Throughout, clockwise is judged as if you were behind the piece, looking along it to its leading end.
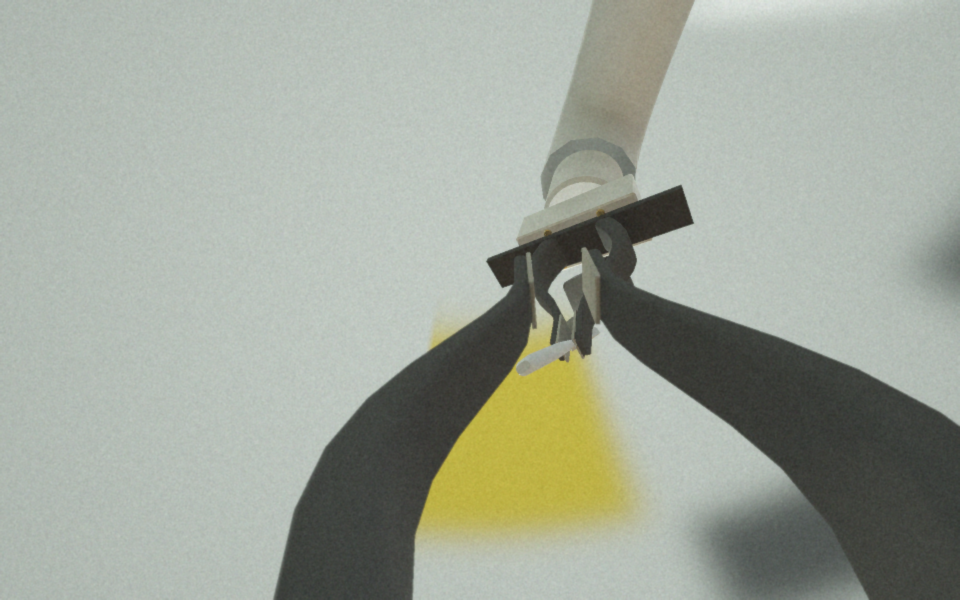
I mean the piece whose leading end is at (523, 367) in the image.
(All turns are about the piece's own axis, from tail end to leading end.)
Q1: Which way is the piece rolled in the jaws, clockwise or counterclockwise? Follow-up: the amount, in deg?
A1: clockwise, 22°
